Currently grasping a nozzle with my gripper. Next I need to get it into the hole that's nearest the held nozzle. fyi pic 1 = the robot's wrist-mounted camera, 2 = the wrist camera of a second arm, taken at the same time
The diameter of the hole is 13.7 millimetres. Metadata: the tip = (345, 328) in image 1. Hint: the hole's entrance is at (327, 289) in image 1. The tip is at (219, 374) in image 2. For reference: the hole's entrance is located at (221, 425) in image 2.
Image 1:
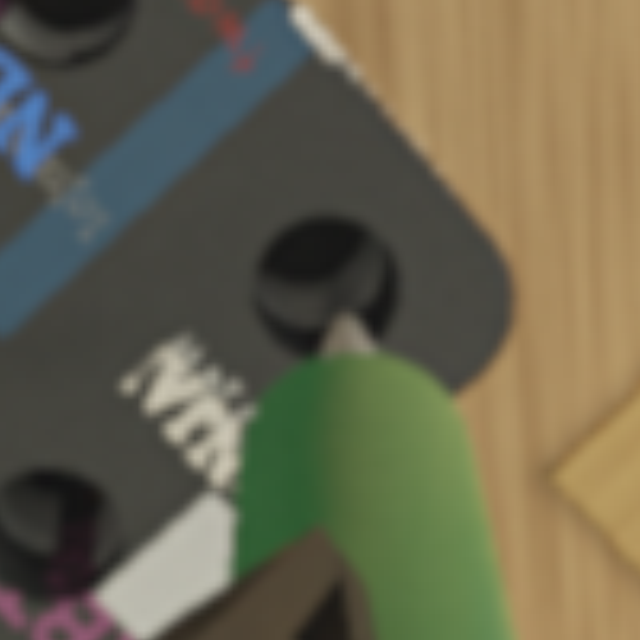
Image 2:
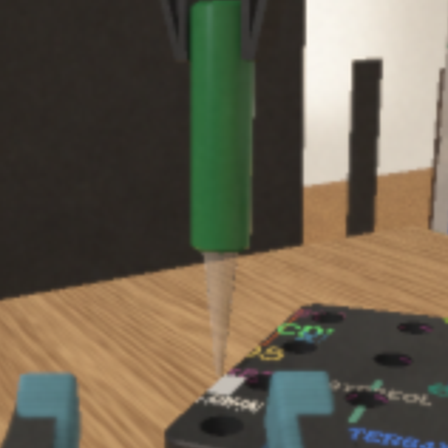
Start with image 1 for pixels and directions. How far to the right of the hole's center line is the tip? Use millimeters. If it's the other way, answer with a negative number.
0.4
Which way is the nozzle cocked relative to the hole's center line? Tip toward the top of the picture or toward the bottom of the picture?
Up
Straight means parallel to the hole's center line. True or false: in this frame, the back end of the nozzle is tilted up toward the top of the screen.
False
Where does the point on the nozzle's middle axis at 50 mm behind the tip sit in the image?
(359, 520)
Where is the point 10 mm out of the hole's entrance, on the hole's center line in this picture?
(334, 311)
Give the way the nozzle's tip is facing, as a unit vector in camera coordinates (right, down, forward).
[-0.04, -0.43, 0.90]
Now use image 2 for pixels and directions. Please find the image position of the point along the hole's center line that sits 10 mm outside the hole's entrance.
(221, 395)
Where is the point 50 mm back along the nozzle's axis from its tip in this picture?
(221, 204)
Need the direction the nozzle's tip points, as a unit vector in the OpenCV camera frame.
[0.01, 0.94, 0.33]
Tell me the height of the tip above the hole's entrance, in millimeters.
16.9 mm
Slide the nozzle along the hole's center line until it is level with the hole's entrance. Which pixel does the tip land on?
(220, 425)
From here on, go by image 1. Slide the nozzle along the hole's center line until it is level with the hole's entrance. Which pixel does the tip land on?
(331, 289)
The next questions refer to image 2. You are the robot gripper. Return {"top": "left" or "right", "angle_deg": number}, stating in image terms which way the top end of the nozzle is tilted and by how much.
{"top": "right", "angle_deg": 2}
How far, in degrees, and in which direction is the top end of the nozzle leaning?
2° to the right
